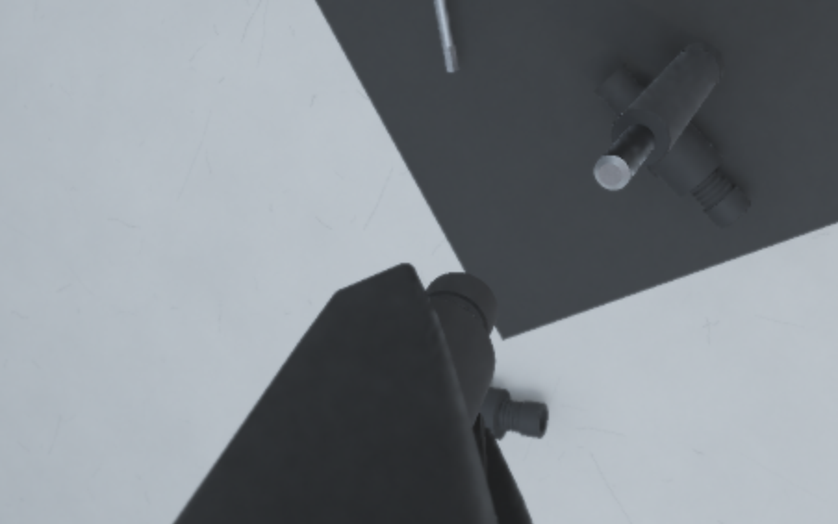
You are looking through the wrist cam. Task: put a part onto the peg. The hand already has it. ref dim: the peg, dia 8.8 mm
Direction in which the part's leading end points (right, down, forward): [0.25, -0.29, 0.93]
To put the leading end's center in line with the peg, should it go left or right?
Right
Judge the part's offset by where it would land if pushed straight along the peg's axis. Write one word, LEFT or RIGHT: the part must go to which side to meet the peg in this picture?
RIGHT
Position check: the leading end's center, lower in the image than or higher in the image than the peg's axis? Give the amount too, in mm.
Lower, 6.6 mm
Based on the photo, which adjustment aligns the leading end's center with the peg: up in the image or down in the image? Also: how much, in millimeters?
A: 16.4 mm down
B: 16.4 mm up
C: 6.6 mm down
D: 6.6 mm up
D
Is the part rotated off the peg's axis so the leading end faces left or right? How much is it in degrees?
Left, 9°
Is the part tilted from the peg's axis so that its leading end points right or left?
Left
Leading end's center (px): (460,306)
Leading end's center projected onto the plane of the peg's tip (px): (563,193)
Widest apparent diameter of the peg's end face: 24 px
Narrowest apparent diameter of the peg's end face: 22 px
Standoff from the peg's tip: 62.8 mm
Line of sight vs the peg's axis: 24°
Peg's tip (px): (610,174)
